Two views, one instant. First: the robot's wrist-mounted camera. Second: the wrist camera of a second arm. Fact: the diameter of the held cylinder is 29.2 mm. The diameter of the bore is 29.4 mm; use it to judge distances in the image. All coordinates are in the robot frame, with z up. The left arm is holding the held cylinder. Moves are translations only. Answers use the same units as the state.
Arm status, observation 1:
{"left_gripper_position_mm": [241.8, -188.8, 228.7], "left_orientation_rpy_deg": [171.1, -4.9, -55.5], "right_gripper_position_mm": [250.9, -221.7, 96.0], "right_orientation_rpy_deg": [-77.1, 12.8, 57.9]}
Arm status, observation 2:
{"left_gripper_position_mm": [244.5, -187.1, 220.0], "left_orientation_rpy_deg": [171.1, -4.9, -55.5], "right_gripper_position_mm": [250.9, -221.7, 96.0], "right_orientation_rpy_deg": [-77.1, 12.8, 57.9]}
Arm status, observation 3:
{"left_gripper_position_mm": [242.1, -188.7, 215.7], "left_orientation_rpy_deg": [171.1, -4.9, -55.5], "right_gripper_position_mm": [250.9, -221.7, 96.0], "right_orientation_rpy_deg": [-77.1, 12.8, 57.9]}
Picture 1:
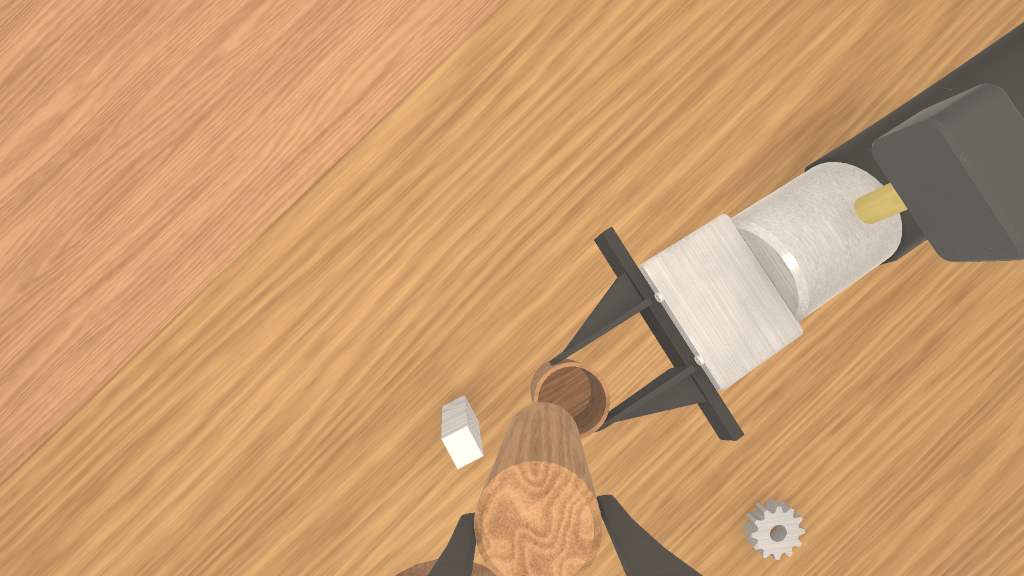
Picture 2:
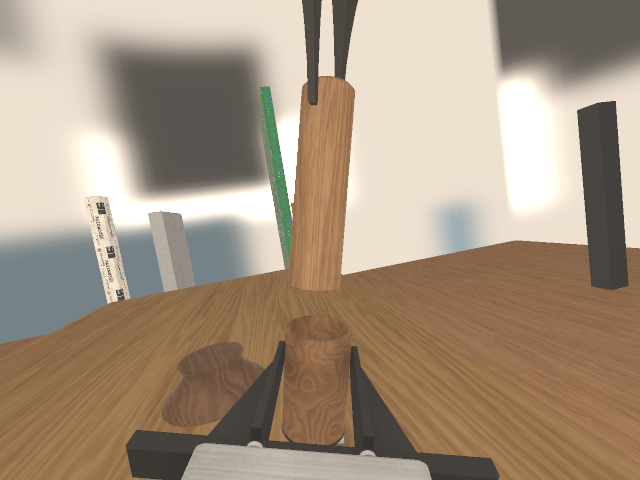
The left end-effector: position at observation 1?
[241.8, -188.8, 228.7]

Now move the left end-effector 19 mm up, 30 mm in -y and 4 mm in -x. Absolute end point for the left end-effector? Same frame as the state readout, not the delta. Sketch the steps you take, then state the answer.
Now at [242.1, -188.7, 215.7]
Move by [-4.0, -30.0, 19.0]
x: 242.1 - 4.0 = 238.1
y: -188.7 - 30.0 = -218.7
z: 215.7 + 19.0 = 234.7
=> [238.1, -218.7, 234.7]
